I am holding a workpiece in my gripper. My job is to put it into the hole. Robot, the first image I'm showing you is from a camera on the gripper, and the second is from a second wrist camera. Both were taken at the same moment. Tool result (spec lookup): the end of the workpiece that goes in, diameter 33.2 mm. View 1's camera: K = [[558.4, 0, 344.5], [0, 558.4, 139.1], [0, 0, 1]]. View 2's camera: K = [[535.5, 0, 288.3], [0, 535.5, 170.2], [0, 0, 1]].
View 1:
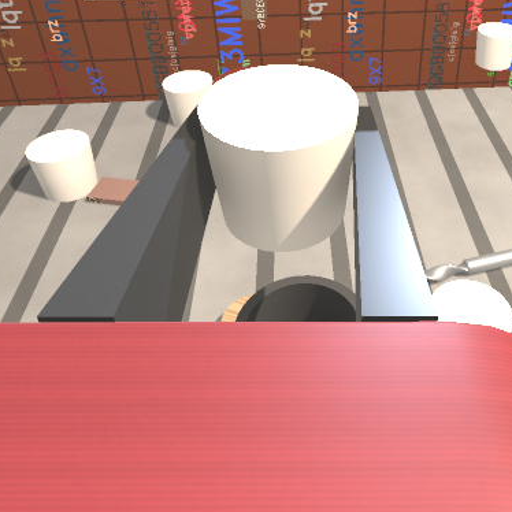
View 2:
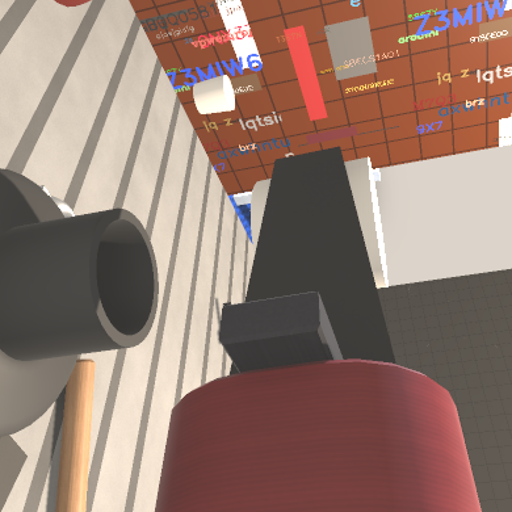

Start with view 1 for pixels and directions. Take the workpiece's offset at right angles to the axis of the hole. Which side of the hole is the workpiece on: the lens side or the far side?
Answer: the far side
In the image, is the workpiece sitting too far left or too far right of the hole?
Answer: Left
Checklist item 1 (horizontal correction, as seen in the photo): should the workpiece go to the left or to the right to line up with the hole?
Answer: Right
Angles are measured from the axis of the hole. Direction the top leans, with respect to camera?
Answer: Toward the camera.
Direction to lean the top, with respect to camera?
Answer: Away from the camera.
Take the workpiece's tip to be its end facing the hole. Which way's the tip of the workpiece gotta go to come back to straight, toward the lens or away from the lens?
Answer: Toward
